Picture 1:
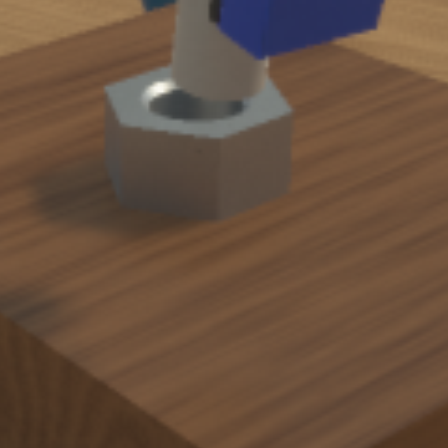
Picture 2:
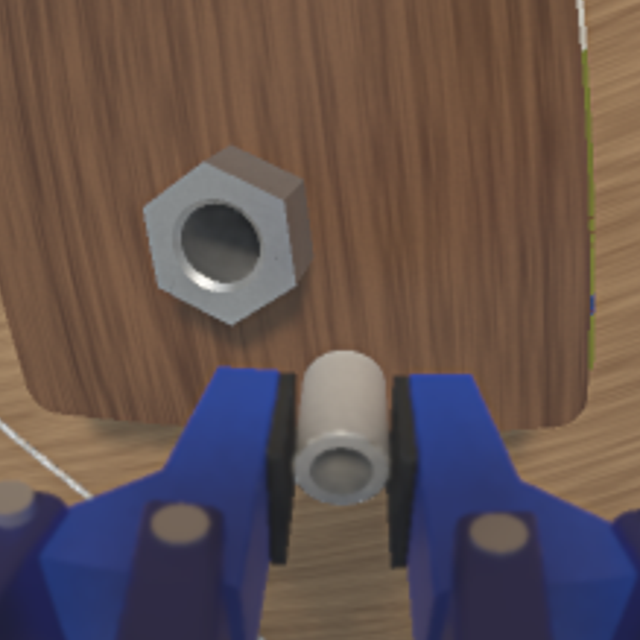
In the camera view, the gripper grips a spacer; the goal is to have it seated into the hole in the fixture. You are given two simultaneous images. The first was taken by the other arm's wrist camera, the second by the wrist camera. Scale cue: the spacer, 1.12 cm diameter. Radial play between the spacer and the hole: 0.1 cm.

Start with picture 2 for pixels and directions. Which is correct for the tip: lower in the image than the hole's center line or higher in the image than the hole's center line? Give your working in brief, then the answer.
Tip at [344, 385], hole at [217, 246]
Gap along the axis ≈ 14.0 mm
Pushed straight in, it lands at [361, 339]
Its miss has a component of 79.9 px down in the image
Scale that way ≈ 5.91 px/mm
Offset = 79.9 / 5.91 = 13.5 mm
So: Lower
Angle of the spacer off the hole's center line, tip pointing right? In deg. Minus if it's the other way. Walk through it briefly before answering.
Tip at [344, 385]
10 mm back along its center line: [342, 427]
If it were straight, that would be at [329, 426]
The difference has a component of 13.5 px right
At about 7.97 px/mm, that's 13.5 / 7.97 = 1.7 mm
Its tail end leans asin(1.7 / 10) = 10° that way, so its tip points left
So: -10
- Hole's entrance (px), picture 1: [196, 98]
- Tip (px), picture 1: [217, 76]
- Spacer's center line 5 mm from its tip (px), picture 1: [222, 39]
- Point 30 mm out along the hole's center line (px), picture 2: [130, 331]
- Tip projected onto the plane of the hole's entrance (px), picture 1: [215, 183]
